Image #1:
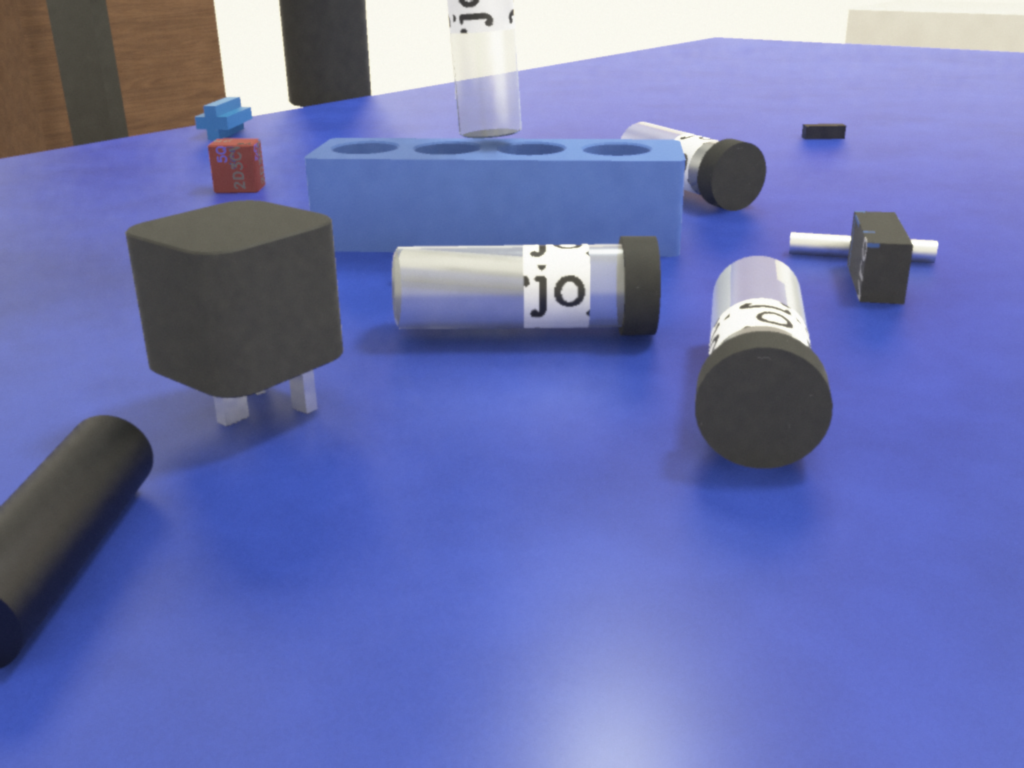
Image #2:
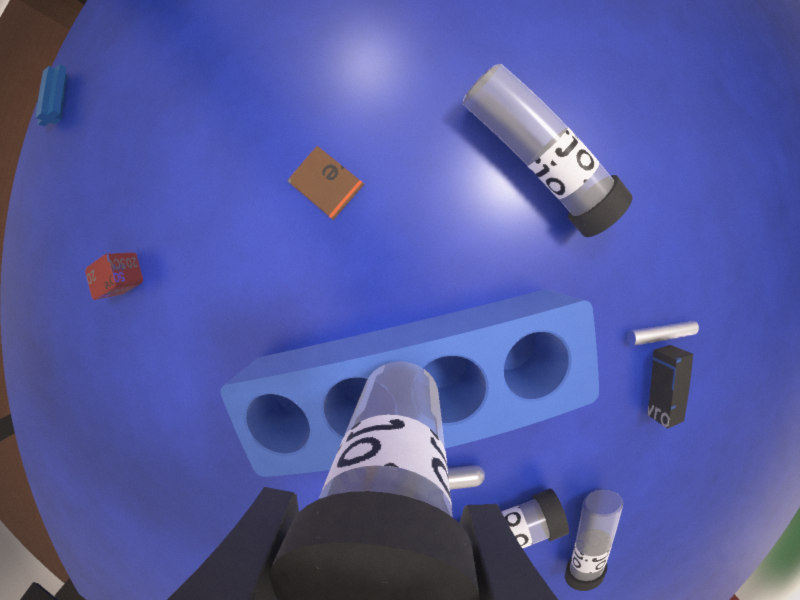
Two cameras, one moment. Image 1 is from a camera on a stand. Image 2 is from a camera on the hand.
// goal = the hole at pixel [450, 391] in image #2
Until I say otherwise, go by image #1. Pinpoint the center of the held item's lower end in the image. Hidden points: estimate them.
(490, 133)

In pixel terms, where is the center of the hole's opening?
(531, 148)

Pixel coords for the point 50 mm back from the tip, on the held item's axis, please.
(481, 12)

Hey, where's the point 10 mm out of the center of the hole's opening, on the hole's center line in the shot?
(531, 124)

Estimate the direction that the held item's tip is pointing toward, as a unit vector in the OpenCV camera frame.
[0.07, 0.92, 0.39]

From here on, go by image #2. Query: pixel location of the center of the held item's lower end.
(401, 395)

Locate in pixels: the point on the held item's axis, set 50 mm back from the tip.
(389, 477)

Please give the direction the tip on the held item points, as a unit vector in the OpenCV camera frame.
[0.03, -0.13, 0.99]

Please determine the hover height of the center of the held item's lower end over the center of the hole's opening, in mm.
5.3 mm

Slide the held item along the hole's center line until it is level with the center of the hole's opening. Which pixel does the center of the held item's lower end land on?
(401, 390)

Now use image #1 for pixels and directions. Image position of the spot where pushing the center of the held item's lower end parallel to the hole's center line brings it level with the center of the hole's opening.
(490, 145)

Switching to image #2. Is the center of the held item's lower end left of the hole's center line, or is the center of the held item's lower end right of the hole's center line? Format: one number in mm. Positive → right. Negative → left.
-18.7

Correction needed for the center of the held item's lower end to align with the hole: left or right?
right

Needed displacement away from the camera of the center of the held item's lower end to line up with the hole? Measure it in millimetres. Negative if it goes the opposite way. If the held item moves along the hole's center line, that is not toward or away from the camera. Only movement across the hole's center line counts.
4.6

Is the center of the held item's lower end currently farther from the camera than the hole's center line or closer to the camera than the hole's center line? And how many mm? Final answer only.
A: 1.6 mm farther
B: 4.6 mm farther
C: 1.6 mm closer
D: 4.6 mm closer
D

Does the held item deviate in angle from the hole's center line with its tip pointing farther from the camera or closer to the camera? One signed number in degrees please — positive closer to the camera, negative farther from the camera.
-1

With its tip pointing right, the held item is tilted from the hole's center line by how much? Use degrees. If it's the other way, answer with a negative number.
3

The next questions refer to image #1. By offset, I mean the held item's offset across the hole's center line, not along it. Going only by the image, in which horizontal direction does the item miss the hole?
Leftward
